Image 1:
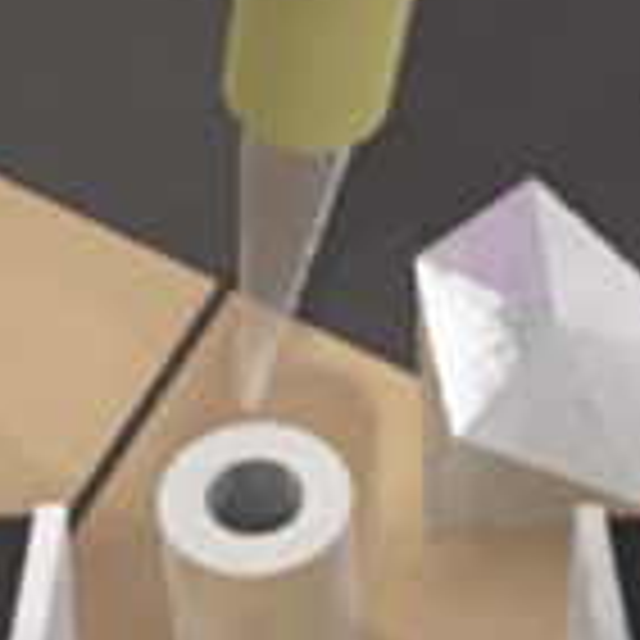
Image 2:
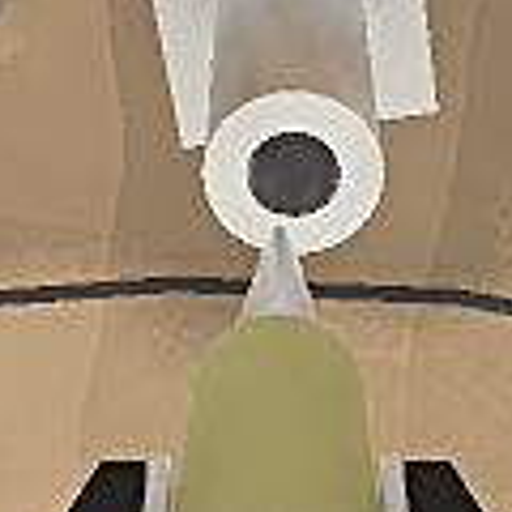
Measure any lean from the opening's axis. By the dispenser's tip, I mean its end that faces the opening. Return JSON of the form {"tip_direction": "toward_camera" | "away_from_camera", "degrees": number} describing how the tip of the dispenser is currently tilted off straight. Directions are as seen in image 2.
{"tip_direction": "away_from_camera", "degrees": 11.3}

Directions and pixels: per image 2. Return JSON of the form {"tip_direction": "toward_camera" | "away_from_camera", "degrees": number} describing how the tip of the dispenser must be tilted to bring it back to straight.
{"tip_direction": "toward_camera", "degrees": 11.3}

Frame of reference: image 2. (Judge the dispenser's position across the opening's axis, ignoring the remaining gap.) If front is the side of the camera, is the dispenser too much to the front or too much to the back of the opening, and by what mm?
Too much to the back, 1 mm.

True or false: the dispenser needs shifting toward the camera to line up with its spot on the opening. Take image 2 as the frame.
True

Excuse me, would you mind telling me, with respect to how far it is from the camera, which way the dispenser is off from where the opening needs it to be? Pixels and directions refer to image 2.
Too far from the camera

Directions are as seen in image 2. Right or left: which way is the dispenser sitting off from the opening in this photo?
left

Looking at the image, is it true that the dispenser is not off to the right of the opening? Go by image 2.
Yes

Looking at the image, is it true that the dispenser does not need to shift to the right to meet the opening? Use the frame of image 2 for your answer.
No
